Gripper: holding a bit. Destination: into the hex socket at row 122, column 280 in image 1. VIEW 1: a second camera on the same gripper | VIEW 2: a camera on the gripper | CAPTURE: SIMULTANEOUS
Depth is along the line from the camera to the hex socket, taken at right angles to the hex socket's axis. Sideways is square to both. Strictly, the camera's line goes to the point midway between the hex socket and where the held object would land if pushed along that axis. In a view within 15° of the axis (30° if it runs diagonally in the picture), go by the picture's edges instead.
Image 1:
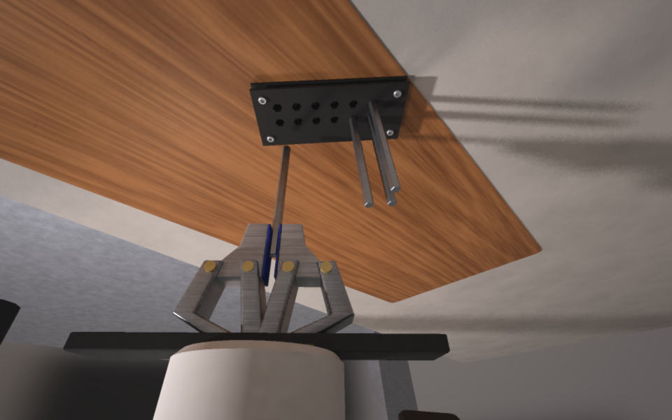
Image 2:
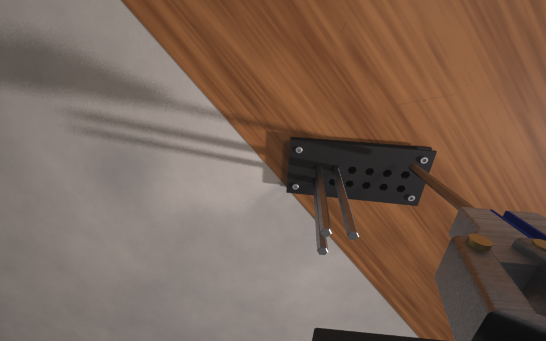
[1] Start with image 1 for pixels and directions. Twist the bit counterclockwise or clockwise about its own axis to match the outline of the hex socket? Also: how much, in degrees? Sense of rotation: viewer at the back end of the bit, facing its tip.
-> Can't tell exactly from this view: probably between 20 degrees clockwise and 12 degrees counterclockwise. I'd look again from closer, or from another side.
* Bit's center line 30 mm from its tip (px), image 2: (447, 193)
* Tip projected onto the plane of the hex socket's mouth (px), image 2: (405, 159)

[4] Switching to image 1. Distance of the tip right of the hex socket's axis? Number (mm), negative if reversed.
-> +4
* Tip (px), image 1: (286, 147)
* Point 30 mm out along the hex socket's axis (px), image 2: (429, 202)
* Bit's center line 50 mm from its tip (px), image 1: (277, 223)
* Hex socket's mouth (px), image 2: (405, 175)

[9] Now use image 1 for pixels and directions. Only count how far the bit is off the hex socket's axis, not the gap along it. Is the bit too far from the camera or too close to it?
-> Too far from the camera, by 9 mm.
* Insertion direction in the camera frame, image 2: [0.14, -0.42, 0.90]
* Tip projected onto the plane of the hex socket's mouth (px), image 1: (286, 136)
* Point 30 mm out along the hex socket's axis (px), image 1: (278, 160)
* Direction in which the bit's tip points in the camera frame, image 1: [0.00, -0.82, 0.58]

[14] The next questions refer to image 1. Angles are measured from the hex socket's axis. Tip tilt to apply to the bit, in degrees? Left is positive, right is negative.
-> +4°
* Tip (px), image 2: (412, 166)
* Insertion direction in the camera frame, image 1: [-0.07, -0.79, 0.60]

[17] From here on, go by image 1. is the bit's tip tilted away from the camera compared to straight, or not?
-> no

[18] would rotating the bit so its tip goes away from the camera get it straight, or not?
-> yes

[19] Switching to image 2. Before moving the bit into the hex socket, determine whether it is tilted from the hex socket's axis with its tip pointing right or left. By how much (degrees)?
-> Left, 4 degrees

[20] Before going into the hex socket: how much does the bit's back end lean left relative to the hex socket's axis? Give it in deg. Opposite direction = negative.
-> -4
